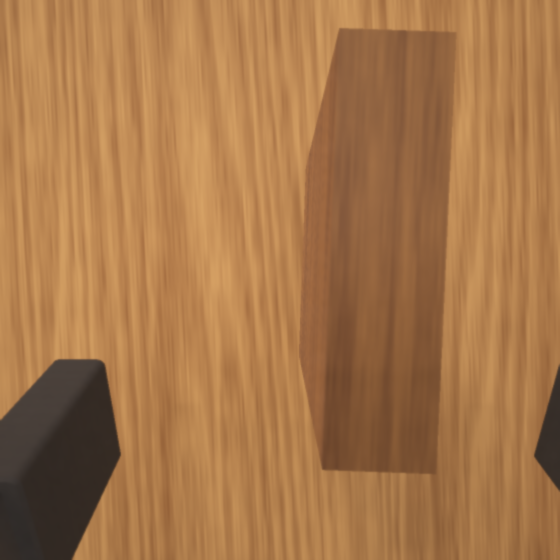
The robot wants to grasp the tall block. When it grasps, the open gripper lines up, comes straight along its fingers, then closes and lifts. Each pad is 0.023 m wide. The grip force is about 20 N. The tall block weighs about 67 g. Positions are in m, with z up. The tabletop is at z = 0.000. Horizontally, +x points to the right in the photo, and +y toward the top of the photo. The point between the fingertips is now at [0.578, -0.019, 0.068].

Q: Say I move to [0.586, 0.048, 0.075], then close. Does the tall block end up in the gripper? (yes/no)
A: yes

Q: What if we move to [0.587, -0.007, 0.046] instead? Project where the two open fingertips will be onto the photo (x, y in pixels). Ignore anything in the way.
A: [182, 338] and [527, 338]

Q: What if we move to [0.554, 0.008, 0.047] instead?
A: [52, 282] and [402, 282]
